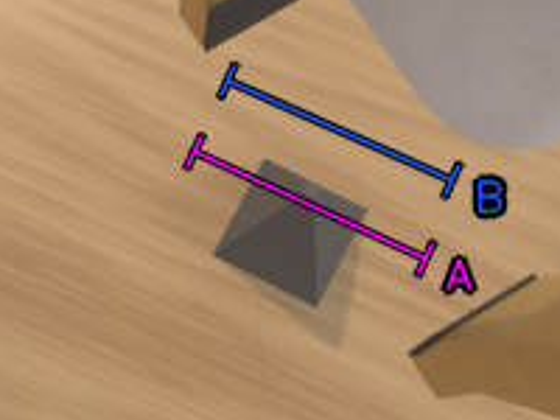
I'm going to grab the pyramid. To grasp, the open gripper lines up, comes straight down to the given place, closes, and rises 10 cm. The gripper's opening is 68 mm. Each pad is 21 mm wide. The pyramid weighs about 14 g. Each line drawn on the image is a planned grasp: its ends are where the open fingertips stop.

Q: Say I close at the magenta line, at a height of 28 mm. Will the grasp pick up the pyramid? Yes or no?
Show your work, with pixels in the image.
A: Open fingertips: [194, 151] and [425, 258]
Way in: clear.
The fingers overlap it by 6 mm from their tips.
Width at the pads: 8 mm
Once gripped, the pads press on it about 25° from head-on.
Weight: about 14 g
Center of mass: [295, 221], 0 mm horizontally from the middle of where it's gripped
The pads can hold that.
Answer: Yes
